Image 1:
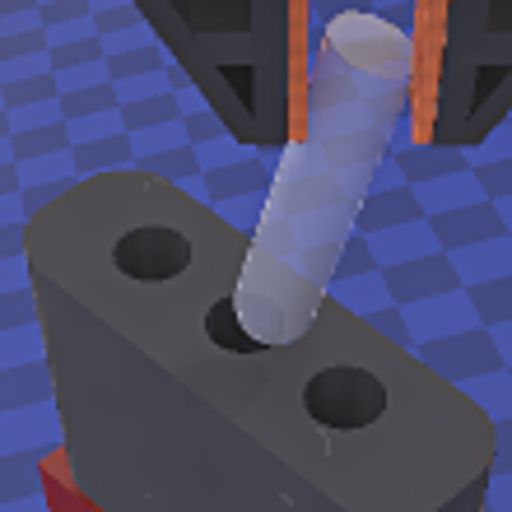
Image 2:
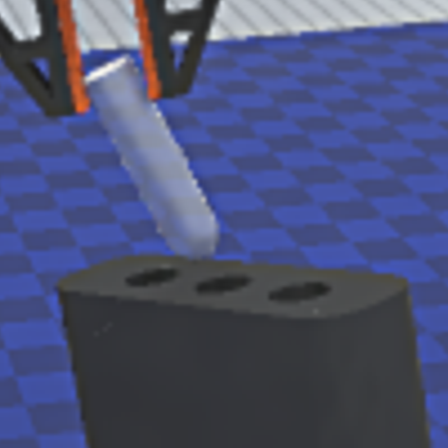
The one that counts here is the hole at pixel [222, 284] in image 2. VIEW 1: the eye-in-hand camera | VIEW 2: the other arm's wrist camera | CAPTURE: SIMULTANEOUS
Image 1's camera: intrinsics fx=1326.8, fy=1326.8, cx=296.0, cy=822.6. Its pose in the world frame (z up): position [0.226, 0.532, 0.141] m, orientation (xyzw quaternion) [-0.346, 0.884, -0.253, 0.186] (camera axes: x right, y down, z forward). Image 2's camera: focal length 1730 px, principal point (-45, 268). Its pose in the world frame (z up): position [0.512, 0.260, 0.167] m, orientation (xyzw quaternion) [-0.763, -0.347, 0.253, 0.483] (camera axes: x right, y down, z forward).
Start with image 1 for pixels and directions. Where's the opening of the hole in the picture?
(245, 322)
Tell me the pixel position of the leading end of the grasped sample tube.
(263, 332)
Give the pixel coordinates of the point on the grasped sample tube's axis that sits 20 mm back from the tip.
(321, 183)
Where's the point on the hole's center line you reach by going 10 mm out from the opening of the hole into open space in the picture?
(243, 252)
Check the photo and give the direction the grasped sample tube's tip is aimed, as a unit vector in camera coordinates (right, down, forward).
[-0.31, 0.44, 0.84]
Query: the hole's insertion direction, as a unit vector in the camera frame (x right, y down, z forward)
[-0.01, 0.44, 0.90]
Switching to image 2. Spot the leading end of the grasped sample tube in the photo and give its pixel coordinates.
(204, 256)
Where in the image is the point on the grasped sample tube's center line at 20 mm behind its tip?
(148, 150)
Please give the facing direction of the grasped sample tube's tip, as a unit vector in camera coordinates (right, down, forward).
[0.48, 0.85, 0.19]
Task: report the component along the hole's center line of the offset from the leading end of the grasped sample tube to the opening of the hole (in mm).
3.7 mm
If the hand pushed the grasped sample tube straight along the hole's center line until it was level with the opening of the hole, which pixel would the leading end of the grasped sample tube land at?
(208, 278)
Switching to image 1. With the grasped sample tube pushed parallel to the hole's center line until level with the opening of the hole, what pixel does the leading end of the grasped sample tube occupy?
(264, 356)
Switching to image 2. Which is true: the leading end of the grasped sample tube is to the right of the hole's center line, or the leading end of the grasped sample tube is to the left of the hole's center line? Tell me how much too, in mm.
left, 2.1 mm
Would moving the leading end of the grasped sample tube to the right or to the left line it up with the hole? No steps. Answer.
right
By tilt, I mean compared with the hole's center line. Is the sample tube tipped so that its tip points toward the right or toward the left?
Its tip points toward the right.
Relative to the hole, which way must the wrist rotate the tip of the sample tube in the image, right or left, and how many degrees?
Left, 18 degrees
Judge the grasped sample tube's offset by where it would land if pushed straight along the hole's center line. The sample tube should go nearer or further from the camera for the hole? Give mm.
Nearer, 5.4 mm.
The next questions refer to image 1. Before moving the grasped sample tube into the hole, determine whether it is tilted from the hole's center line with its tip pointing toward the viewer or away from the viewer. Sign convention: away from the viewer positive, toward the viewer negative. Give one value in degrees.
-1
